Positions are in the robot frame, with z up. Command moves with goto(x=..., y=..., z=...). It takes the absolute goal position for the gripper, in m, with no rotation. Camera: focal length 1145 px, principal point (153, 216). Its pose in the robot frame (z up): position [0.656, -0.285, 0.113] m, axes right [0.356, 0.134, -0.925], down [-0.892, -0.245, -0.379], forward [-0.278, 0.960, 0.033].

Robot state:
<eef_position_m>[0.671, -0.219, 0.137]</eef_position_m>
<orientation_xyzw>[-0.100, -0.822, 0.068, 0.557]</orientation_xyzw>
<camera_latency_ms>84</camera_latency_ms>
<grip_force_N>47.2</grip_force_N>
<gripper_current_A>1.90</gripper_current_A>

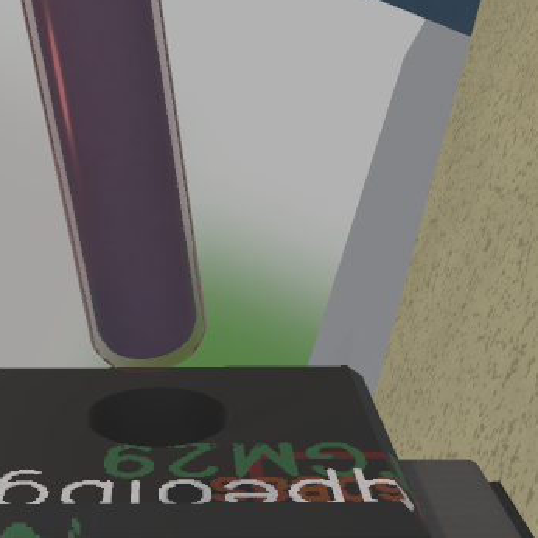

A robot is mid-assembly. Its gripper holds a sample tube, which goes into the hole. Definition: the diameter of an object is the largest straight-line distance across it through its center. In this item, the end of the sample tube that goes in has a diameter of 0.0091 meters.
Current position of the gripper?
[0.671, -0.219, 0.137]
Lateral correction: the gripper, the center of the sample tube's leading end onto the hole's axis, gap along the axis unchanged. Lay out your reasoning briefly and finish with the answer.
Now at [0.671, -0.219, 0.137]
Move by [0.000, 0.005, 0.000]
x: 0.671 + 0.000 = 0.671
y: -0.219 + 0.005 = -0.214
z: 0.137 + 0.000 = 0.137
Answer: goto(x=0.671, y=-0.214, z=0.137)
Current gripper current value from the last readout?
1.90 A
